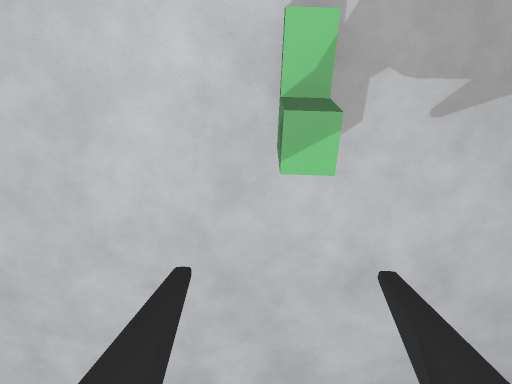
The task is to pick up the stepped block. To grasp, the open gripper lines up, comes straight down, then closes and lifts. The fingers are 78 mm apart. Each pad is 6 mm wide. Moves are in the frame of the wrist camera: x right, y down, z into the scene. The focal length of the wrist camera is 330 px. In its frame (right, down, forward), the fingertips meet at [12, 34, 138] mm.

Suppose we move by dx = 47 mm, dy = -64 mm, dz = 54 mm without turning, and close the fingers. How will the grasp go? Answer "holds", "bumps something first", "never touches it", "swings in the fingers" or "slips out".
bumps something first
